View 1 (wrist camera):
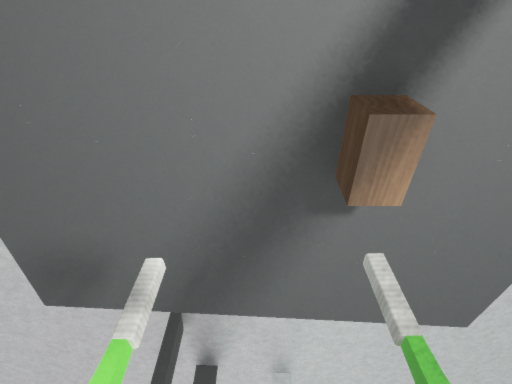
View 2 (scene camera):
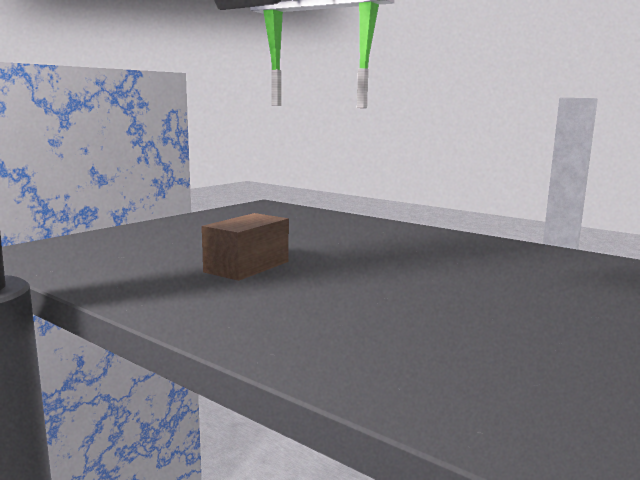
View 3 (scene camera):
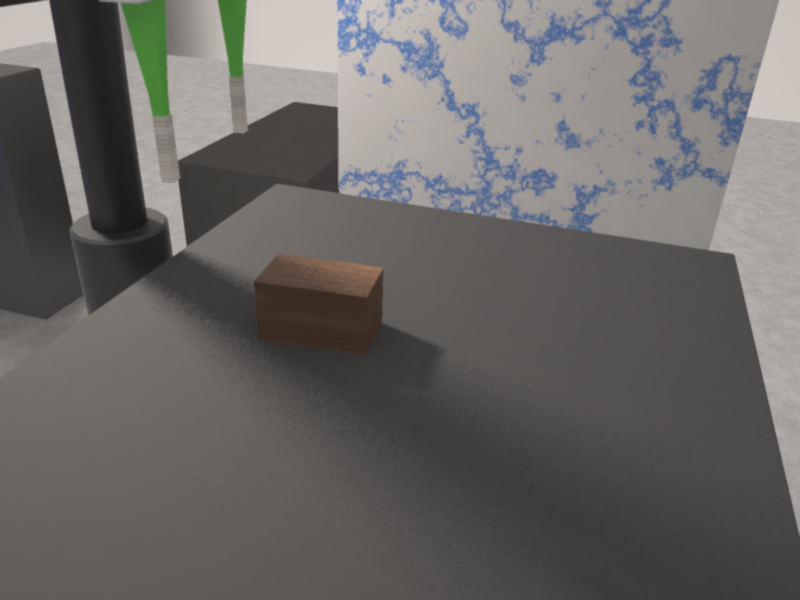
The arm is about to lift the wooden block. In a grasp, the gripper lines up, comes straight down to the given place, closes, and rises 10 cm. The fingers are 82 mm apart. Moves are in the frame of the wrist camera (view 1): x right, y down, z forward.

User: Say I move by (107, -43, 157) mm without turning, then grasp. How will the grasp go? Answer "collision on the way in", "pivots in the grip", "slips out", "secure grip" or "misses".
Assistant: secure grip
